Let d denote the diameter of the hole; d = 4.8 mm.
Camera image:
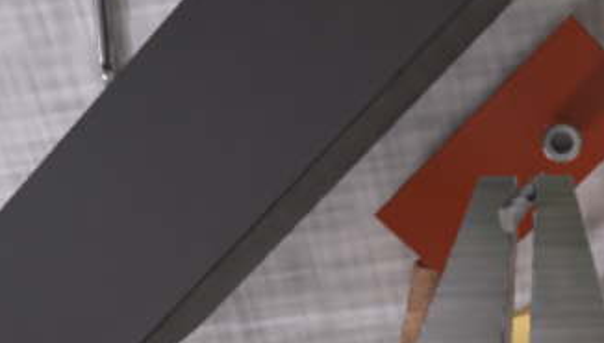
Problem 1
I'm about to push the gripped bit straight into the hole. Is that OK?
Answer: No. Tilt the gripped bit's rear end 2.6° right and 6.0° toward the bottom of the picture, pivoting on its leading end. Move the gripped bit 4.4 mm right and 5.5 mm toward the top of the picture. Then slide it straight in.
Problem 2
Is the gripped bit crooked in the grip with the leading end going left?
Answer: no
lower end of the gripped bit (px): (539, 180)
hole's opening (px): (561, 143)
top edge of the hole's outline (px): (561, 131)
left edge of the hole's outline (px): (550, 143)
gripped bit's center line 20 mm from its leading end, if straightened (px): (535, 204)
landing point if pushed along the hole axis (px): (541, 168)
